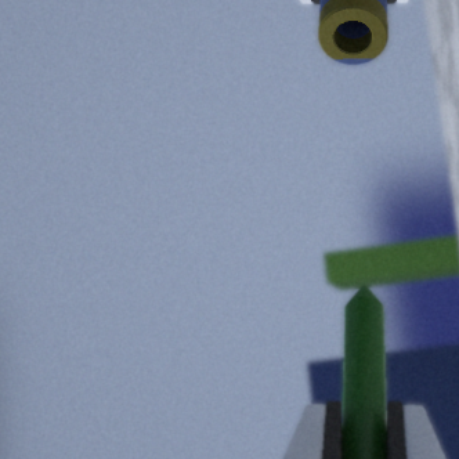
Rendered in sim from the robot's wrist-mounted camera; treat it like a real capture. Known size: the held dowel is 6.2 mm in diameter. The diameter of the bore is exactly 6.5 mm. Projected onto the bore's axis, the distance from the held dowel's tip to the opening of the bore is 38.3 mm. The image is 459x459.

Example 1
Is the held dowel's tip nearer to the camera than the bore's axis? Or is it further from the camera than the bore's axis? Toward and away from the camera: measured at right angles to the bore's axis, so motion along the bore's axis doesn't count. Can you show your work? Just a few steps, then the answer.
Leading end at (364, 288), bore at (353, 37)
Gap along the axis ≈ 38.3 mm
Pushed straight in, it lands at (364, 123)
Its miss has a component of 85.8 px further from the camera
Scale that way ≈ 4.38 px/mm
Offset = 85.8 / 4.38 = 19.6 mm
So: further
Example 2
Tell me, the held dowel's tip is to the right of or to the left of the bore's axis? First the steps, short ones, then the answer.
Leading end at (364, 288), bore at (353, 37)
Gap along the axis ≈ 38.3 mm
Pushed straight in, it lands at (364, 123)
Its miss has a component of 12.3 px to the right
Scale that way ≈ 5.51 px/mm
Offset = 12.3 / 5.51 = 2.2 mm
So: right
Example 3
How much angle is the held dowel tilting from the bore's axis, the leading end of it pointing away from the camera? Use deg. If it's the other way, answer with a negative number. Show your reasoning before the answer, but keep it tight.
Leading end at (364, 288)
20 mm back along its center line: (364, 407)
If it were straight, that would be at (364, 407)
The difference has a component of 0.0 px further from the camera
At about 3.12 px/mm, that's 0.0 / 3.12 = 0.0 mm
Its tail end leans asin(0.0 / 20) = 0° that way
So: 0
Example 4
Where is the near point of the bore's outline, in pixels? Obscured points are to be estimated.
(353, 21)
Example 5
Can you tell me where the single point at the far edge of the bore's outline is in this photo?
(353, 53)
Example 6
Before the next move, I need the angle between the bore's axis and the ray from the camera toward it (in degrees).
35
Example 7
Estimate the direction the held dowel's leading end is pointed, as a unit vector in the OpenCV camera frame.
[0.02, -0.77, 0.63]
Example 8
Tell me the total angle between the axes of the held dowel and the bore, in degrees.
0
